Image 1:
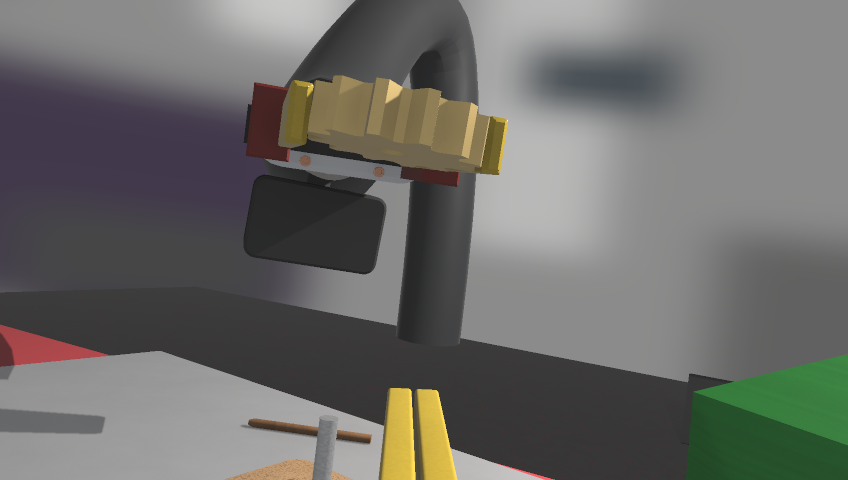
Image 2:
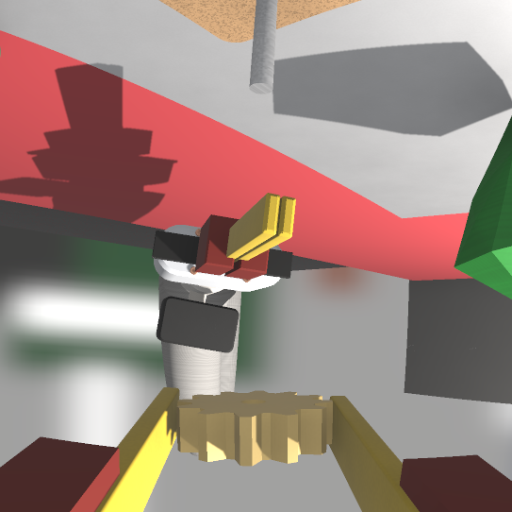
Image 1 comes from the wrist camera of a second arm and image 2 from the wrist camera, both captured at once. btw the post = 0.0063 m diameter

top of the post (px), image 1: (329, 418)
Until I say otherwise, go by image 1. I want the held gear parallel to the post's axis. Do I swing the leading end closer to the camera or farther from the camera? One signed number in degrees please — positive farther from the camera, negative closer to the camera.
1
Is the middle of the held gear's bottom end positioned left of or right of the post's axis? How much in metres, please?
right, 0.0096 m
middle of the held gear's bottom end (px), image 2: (253, 401)
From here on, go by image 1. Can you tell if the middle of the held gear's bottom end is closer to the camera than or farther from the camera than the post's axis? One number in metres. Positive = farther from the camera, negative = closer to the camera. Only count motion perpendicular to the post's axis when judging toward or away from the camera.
-0.0343
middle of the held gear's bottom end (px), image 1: (393, 152)
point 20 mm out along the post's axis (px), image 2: (256, 156)
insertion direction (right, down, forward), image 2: [0.05, -0.99, 0.09]
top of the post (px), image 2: (261, 88)
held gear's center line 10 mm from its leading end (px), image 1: (399, 118)
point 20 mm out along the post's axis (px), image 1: (336, 359)
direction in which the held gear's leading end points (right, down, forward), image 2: [-0.01, -1.00, 0.09]
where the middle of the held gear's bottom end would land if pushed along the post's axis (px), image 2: (267, 139)
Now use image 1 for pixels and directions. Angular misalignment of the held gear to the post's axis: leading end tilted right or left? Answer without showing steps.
left
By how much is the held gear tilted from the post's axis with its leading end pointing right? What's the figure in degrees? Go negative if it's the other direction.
-3
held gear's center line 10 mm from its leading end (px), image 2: (254, 431)
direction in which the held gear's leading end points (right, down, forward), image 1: [-0.18, 0.98, -0.01]
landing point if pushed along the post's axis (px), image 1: (355, 458)
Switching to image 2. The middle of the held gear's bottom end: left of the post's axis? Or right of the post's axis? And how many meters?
right, 0.0029 m
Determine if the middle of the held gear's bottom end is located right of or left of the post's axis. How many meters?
right, 0.0029 m
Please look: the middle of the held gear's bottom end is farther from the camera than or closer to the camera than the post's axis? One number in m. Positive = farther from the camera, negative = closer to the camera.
0.0355
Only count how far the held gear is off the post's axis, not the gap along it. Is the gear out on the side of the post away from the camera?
Yes
